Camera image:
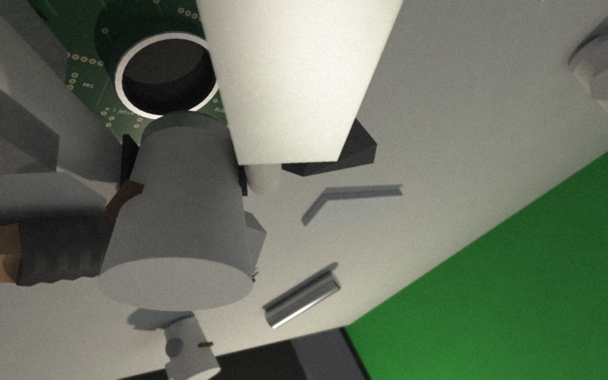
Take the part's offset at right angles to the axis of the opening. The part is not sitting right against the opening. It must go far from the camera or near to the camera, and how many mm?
Near to the camera, by 4.2 mm.
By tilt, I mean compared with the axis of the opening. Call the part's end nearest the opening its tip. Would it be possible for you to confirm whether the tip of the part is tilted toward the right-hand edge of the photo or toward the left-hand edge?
It is tilted toward the right-hand edge.
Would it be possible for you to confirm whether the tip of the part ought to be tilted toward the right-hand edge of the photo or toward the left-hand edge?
It ought to be tilted toward the left-hand edge.
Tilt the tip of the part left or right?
Left
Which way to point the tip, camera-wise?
Toward the camera.
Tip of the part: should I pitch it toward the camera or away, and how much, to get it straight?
Toward, 4°
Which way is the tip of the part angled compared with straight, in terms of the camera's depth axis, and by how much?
Away from the camera, 4°
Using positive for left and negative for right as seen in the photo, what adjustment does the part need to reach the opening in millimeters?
-1.6 mm
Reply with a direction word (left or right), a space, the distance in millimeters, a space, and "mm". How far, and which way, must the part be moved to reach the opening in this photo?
right 1.6 mm
